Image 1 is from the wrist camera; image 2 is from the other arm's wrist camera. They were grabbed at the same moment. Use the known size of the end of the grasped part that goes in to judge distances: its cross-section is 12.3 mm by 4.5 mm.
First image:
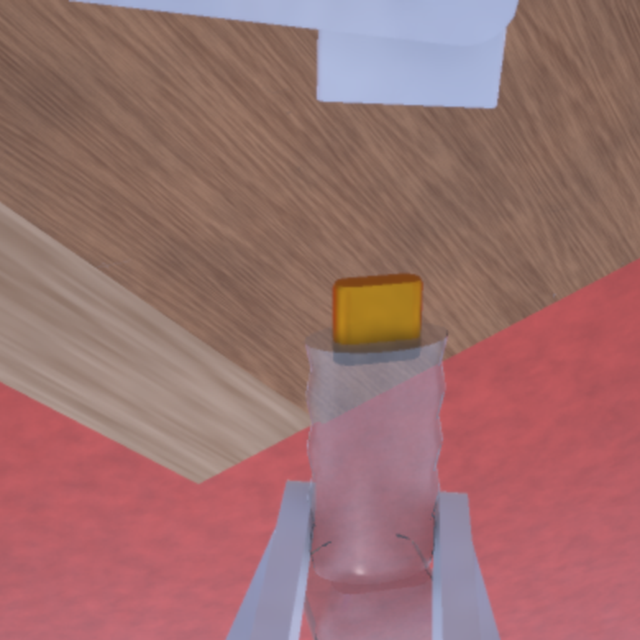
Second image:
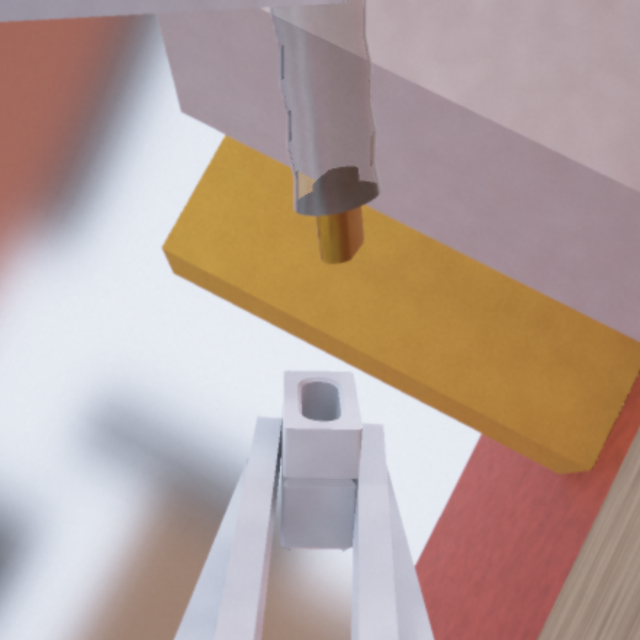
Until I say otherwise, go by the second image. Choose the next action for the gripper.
Swing the grasped part's rear end 9° right, pivoting on its tip. Roll it 17° counterclockwise, as seen from its rear end. Move the grasped part 2 mm left and 2 mm to the far side. Then guide it straight in.
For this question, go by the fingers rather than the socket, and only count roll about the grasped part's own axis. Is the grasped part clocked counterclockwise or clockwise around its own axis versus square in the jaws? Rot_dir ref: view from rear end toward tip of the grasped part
Clockwise
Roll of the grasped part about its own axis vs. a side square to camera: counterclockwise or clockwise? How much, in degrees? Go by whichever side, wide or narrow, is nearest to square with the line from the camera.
15° clockwise
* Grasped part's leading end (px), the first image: [378, 280]
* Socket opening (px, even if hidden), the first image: [406, 89]
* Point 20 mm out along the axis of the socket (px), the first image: [395, 251]
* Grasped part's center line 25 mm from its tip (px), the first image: [375, 447]
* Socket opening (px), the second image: [320, 398]
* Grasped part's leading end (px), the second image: [343, 251]
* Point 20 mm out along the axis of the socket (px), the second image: [326, 280]
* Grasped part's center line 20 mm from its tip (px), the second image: [329, 107]
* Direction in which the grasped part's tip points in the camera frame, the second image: [0.14, 0.90, 0.42]
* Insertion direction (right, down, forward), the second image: [-0.01, 0.88, 0.47]
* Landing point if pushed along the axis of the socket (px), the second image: [334, 404]
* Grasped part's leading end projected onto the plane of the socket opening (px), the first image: [390, 83]
